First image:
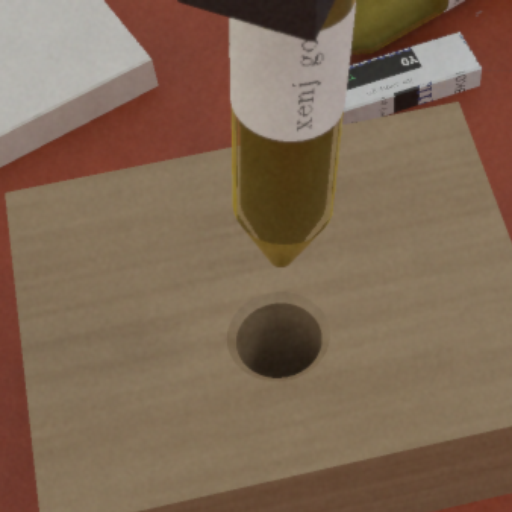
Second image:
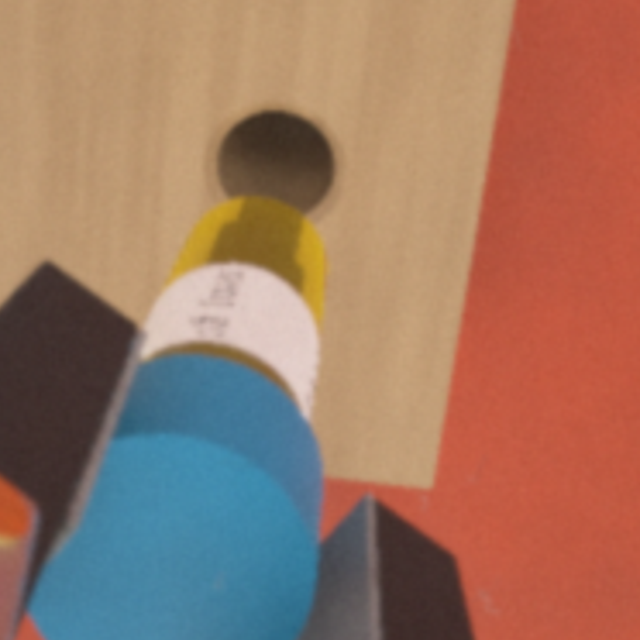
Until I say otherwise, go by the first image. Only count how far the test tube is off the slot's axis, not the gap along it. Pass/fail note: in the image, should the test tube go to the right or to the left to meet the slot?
To the left
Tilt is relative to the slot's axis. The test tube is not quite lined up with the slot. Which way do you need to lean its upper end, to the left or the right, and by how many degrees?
To the left, 6.1°
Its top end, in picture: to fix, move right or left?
left
